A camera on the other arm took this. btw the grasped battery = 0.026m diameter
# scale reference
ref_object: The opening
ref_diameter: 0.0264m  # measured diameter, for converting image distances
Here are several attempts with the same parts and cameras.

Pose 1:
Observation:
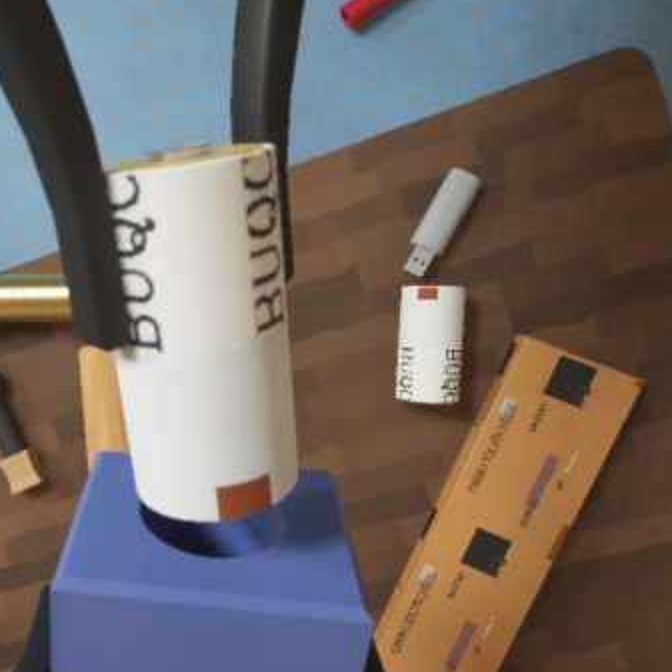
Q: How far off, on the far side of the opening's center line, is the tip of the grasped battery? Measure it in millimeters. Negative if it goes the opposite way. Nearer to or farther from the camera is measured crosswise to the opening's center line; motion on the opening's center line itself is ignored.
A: -8.1
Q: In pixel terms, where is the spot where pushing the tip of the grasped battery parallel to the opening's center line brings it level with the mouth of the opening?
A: (210,538)

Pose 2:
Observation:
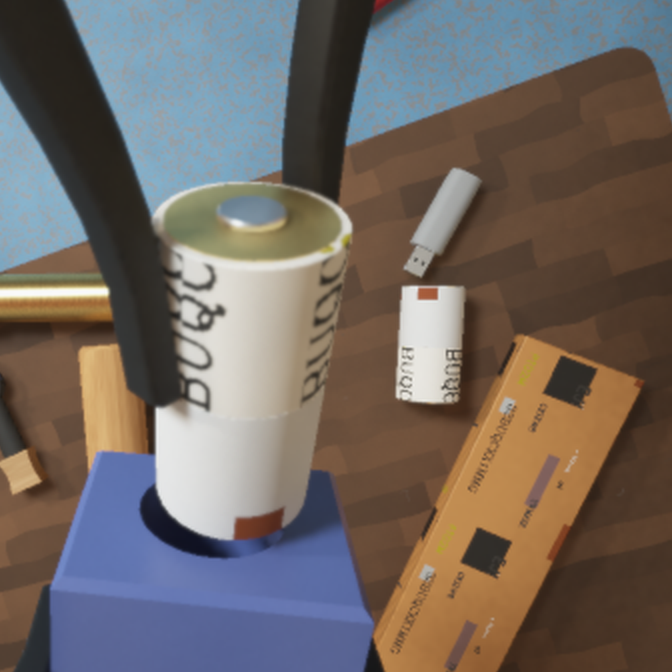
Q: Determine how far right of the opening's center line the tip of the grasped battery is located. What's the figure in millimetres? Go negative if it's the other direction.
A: 2.6
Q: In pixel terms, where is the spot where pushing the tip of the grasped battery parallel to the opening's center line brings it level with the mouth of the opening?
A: (227,511)
